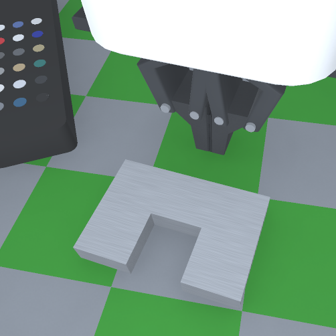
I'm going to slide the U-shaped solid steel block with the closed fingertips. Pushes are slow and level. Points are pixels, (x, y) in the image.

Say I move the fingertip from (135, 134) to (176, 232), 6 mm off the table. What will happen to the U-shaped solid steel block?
It slides, and turns counterclockwise by about 20° (seen from above).
